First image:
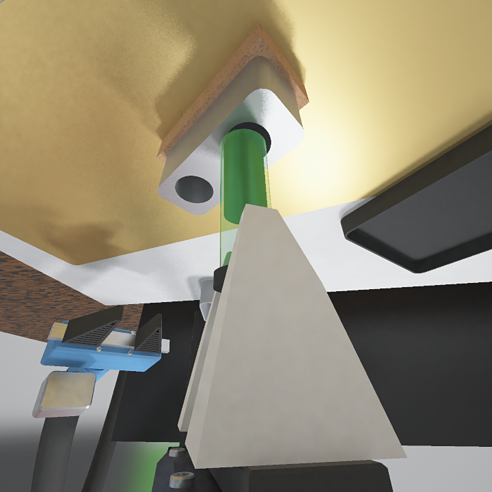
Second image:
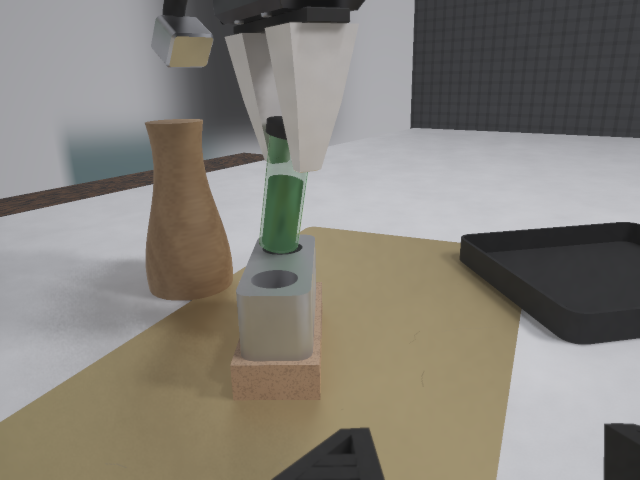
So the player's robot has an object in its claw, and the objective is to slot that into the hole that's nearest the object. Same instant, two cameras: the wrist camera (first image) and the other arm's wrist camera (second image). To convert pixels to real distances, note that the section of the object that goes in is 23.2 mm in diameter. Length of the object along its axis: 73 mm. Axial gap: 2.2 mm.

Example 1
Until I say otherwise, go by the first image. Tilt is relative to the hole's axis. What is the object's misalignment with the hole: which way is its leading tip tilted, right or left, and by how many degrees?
Left, 2 degrees

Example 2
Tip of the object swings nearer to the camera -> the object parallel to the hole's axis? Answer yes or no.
No

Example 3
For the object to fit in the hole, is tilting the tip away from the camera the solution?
Yes

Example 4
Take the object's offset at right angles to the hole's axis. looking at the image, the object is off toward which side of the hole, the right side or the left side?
the left side
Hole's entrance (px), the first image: (248, 144)
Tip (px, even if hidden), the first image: (243, 145)
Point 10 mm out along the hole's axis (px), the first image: (248, 156)
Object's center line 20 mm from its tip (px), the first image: (244, 177)
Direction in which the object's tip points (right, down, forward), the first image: [-0.04, -0.92, 0.39]
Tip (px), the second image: (278, 245)
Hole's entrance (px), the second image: (282, 247)
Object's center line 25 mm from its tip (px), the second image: (282, 206)
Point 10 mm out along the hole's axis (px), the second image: (281, 231)
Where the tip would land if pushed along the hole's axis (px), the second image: (278, 248)
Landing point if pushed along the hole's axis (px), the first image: (243, 143)

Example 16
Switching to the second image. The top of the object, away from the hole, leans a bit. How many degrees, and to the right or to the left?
9° to the right

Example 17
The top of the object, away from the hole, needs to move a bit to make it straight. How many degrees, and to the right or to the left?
9° to the left

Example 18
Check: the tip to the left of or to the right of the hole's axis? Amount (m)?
0.0024 m left
